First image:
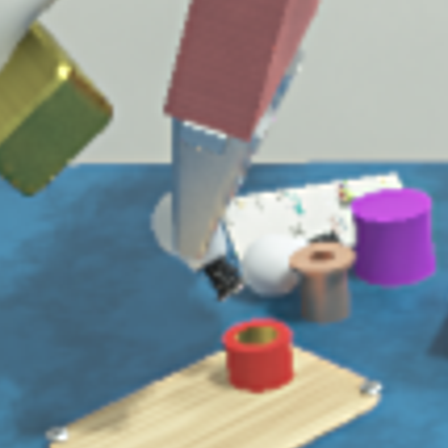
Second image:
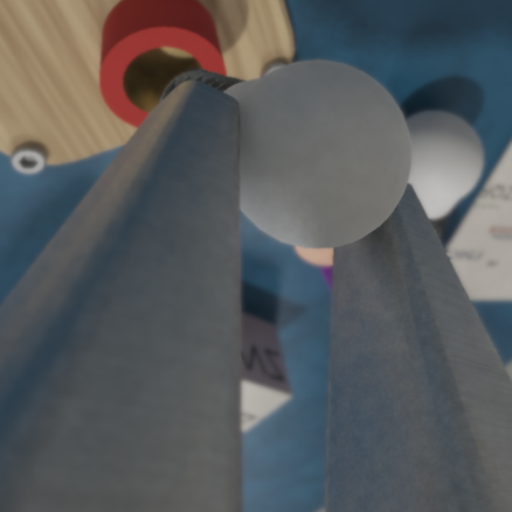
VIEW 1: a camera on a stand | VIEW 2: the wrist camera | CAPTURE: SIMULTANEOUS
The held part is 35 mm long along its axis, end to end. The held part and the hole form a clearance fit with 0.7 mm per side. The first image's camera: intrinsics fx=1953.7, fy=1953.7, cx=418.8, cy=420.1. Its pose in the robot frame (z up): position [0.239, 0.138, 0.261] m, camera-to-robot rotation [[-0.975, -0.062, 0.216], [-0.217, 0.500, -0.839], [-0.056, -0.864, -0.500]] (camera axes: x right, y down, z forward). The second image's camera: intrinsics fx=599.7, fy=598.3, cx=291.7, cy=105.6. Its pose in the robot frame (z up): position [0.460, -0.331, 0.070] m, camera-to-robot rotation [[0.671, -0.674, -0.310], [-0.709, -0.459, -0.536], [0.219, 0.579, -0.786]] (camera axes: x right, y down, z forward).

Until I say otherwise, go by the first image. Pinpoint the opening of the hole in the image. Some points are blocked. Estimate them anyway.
(256, 335)
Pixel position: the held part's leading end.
(233, 292)
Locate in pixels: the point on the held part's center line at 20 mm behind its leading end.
(196, 237)
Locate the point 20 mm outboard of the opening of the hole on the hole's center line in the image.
(250, 277)
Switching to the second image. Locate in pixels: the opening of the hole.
(164, 82)
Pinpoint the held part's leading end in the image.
(192, 109)
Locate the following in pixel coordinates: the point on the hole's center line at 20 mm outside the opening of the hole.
(172, 162)
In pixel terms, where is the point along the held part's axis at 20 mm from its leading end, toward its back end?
(286, 142)
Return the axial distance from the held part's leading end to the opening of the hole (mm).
15
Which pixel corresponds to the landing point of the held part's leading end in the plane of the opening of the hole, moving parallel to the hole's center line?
(184, 56)
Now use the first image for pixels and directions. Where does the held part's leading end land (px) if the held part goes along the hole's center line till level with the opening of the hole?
(238, 335)
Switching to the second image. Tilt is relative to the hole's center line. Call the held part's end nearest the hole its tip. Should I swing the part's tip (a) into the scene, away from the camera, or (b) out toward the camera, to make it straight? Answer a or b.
b
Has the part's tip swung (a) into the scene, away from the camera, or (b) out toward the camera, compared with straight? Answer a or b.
a
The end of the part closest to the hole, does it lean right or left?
It leans left.
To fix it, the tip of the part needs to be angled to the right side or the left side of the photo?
It needs to be angled to the right side.
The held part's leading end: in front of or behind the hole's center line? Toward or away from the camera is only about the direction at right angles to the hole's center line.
In front
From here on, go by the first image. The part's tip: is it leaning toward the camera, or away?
toward
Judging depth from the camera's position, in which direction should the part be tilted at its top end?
Toward the camera's position
